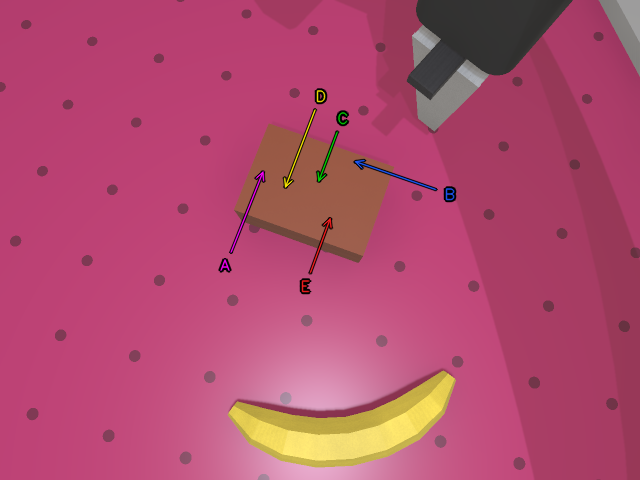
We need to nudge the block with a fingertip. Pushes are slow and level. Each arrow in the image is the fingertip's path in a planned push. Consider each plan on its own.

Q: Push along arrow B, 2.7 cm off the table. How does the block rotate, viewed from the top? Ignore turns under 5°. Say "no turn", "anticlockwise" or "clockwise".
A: anticlockwise

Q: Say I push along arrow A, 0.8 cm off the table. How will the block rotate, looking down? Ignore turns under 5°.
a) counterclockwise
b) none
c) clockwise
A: c

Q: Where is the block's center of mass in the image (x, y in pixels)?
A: (314, 195)
